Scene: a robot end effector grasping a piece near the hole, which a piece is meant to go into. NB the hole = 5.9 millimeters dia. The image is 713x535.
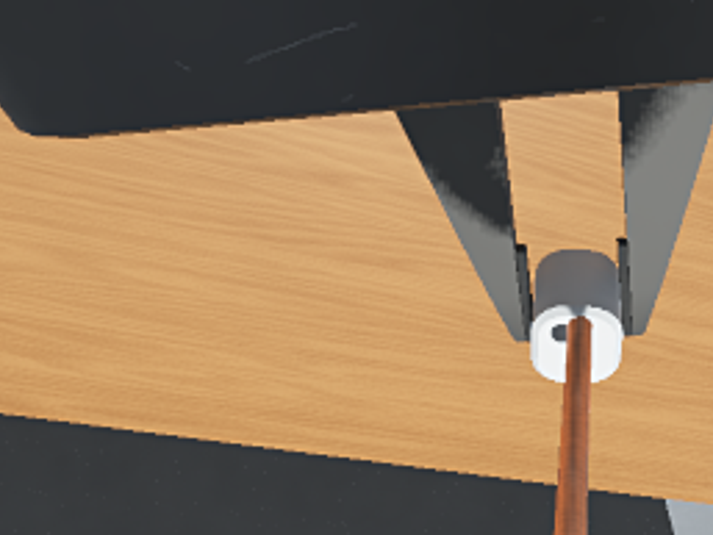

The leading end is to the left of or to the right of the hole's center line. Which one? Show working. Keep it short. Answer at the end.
Leading end at (580, 325), hole at (563, 334)
Gap along the axis ≈ 4.7 mm
Pushed straight in, it lands at (580, 309)
Its miss has a component of 16.9 px right
Scale that way ≈ 4.56 px/mm
Offset = 16.9 / 4.56 = 3.7 mm
Answer: Right
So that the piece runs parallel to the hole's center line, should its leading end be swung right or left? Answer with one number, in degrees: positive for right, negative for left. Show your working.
Leading end at (580, 325)
30 mm back along its center line: (574, 441)
If it were straight, that would be at (580, 441)
The difference has a component of 5.9 px left
At about 5.44 px/mm, that's 5.9 / 5.44 = 1.1 mm
Its rear end leans asin(1.1 / 30) = 2° that way, so its leading end points right
Answer: -2
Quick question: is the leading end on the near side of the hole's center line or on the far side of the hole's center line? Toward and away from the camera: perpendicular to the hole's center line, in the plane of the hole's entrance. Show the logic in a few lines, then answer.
Leading end at (580, 325), hole at (563, 334)
Gap along the axis ≈ 4.7 mm
Pushed straight in, it lands at (580, 309)
Its miss has a component of 25.2 px to the near side
Scale that way ≈ 3.24 px/mm
Offset = 25.2 / 3.24 = 7.8 mm
Answer: Near side
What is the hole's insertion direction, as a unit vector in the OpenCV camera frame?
[0.05, -0.60, 0.80]
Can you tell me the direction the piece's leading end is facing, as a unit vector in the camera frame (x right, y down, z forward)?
[0.09, -0.60, 0.80]
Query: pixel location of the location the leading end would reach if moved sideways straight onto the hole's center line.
(562, 350)
